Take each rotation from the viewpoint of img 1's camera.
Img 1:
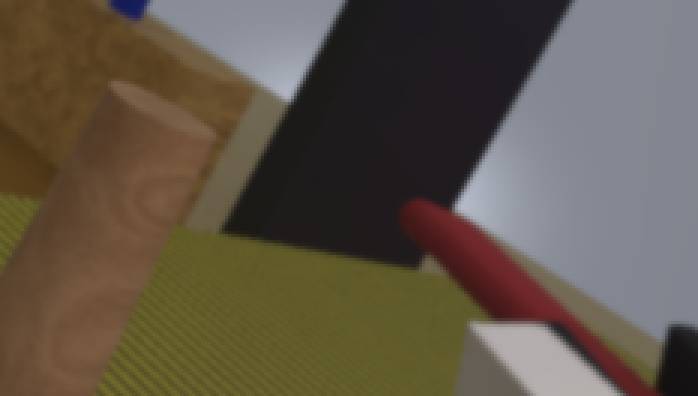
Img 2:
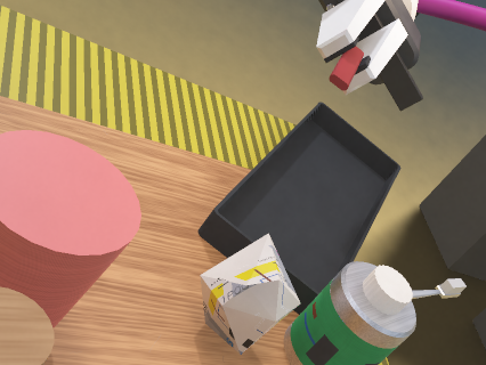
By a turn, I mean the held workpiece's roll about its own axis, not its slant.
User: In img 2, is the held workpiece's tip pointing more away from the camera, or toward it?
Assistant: toward
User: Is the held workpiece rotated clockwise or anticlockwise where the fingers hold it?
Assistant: clockwise
